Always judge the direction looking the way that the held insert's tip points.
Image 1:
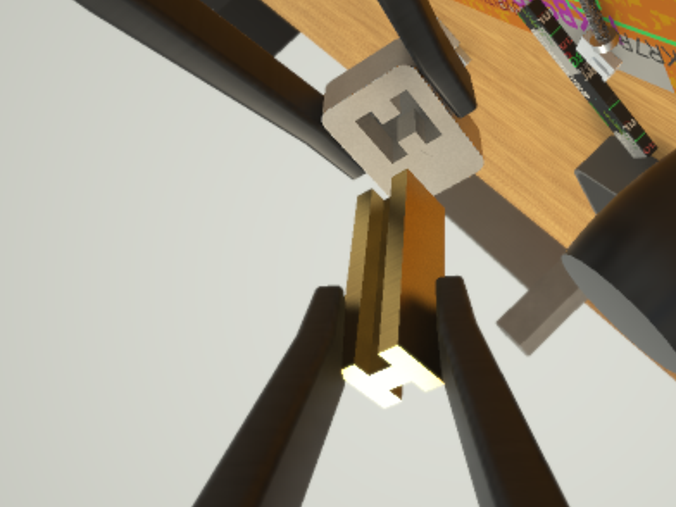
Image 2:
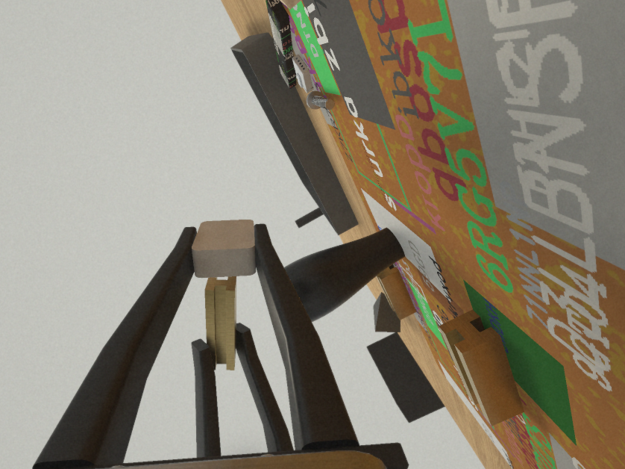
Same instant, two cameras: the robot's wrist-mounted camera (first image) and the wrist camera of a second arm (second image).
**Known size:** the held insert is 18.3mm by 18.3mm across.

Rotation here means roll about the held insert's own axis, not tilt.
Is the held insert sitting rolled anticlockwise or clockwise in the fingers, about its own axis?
anticlockwise

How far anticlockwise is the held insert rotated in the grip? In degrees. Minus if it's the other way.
31
